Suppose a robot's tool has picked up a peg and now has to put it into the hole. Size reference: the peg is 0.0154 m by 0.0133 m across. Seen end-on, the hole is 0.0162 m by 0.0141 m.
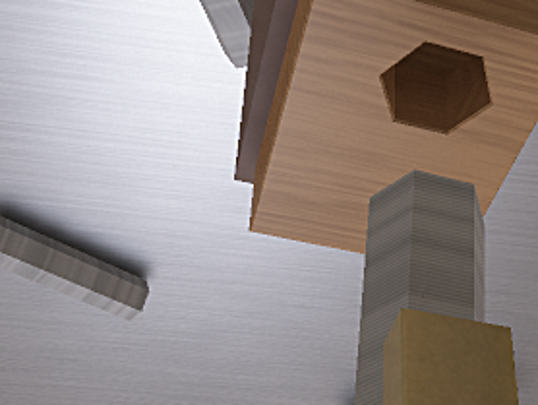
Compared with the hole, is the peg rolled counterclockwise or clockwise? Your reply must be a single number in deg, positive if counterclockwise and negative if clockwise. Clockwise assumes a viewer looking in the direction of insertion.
1

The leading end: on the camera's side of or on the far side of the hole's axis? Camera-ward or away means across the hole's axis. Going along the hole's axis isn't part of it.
camera's side

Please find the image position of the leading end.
(427,211)

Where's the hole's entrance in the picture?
(437,90)

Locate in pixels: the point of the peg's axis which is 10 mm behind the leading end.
(425,274)

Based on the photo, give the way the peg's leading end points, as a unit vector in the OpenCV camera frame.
[0.03, -0.87, 0.50]

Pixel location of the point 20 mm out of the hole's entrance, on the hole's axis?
(440,198)

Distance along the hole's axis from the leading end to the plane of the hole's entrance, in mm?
22.8 mm

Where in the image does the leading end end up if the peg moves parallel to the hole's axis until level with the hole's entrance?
(425,87)

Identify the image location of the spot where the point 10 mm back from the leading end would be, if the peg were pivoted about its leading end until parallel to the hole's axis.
(429,273)

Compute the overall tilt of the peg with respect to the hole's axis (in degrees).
3
